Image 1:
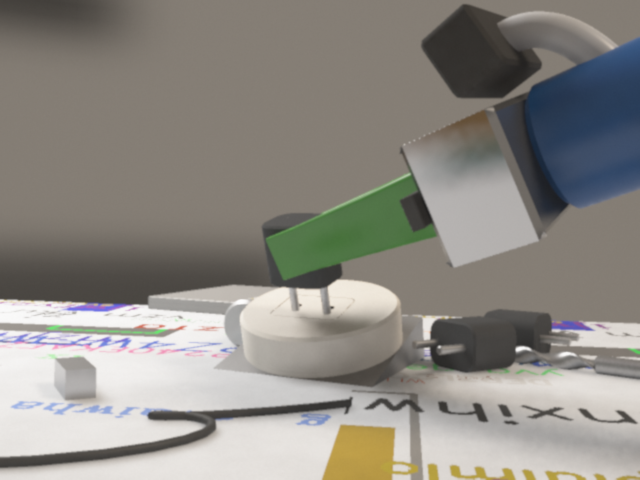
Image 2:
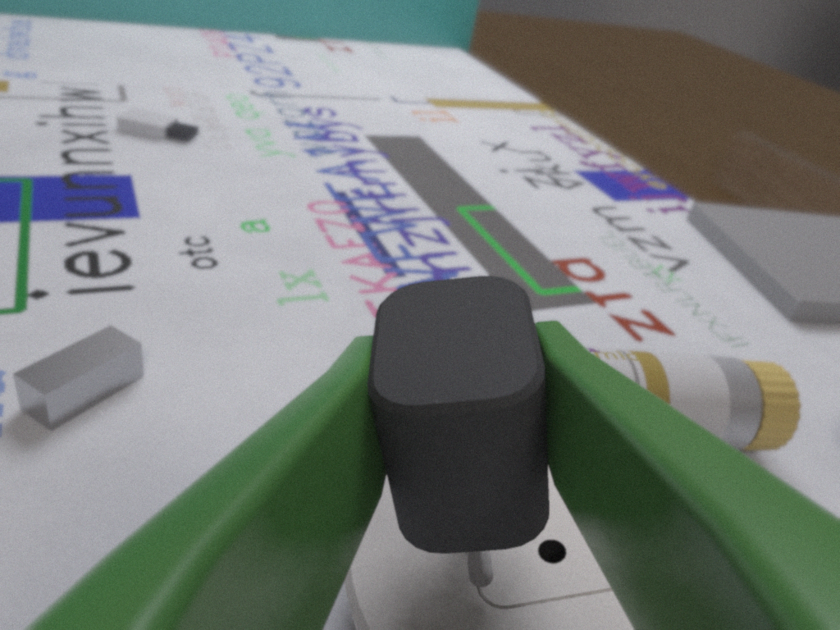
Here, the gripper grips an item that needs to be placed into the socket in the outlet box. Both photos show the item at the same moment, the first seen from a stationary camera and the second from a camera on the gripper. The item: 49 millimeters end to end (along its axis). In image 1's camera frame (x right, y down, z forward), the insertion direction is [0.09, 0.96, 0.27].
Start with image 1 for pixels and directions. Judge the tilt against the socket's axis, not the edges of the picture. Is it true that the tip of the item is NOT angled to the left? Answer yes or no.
yes

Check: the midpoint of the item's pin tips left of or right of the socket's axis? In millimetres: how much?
Left, 1.2 mm

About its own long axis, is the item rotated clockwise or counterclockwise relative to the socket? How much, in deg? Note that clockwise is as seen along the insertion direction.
Clockwise, 7.4°

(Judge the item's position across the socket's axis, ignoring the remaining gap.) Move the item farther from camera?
Yes

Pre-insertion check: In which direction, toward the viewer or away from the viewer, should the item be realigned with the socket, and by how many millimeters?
Away from the viewer, 14.5 mm

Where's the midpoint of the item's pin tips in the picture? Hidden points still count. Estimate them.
(311, 311)

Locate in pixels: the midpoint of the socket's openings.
(313, 306)

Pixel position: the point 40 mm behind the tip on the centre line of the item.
(300, 237)

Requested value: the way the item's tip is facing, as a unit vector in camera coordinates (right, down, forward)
[0.13, 0.95, 0.27]

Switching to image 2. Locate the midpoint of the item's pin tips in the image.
(478, 535)

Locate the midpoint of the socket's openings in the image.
(539, 511)

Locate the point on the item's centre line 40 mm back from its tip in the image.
(458, 378)

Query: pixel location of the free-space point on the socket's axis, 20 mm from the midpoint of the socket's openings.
(538, 444)

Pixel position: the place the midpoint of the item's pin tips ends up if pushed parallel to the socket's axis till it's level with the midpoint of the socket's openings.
(479, 544)

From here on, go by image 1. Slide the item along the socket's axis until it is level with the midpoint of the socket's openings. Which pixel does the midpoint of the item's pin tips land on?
(311, 316)

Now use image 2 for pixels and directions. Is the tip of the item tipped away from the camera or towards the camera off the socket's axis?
Towards

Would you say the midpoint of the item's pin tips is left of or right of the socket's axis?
Left

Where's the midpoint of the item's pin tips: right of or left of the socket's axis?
Left

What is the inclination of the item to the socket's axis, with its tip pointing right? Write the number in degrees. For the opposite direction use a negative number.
1.3

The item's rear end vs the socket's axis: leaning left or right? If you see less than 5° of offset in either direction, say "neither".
neither
